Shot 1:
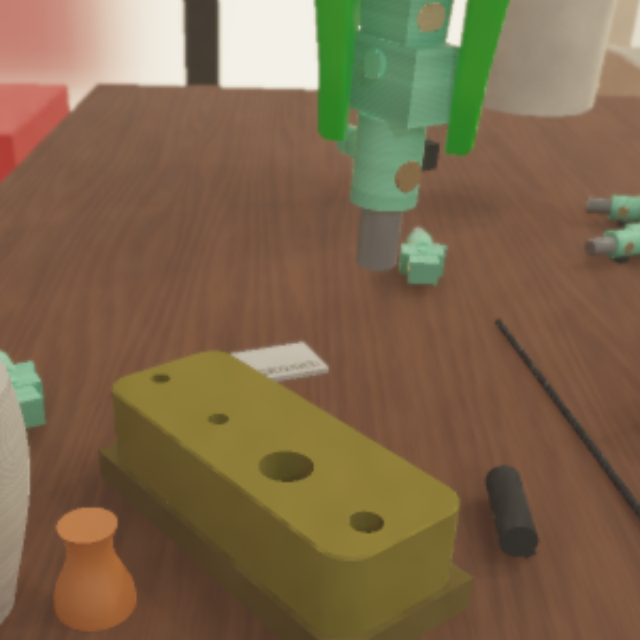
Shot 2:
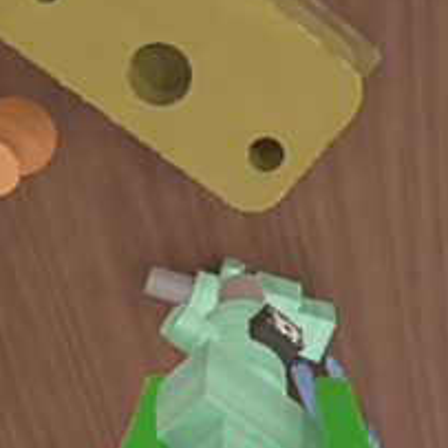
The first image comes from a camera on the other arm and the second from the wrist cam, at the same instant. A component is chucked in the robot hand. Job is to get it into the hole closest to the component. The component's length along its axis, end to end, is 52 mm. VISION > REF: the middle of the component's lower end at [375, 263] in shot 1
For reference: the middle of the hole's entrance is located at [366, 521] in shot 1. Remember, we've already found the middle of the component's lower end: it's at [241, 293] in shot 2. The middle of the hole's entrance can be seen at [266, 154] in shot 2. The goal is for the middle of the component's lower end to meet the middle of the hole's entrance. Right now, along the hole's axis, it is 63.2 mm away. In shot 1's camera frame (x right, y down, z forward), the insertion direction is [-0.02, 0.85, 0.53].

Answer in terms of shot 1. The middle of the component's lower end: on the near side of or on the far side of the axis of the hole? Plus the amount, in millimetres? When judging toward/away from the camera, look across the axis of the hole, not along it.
0 mm
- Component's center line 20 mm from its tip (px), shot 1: [387, 161]
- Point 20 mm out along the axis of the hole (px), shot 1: [372, 449]
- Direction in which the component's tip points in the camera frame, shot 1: [-0.05, 0.84, 0.55]
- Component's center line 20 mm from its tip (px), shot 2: [239, 364]
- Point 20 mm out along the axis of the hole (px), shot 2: [263, 189]
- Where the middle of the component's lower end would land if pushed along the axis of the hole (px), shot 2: [254, 155]
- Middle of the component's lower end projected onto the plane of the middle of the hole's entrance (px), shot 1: [354, 520]
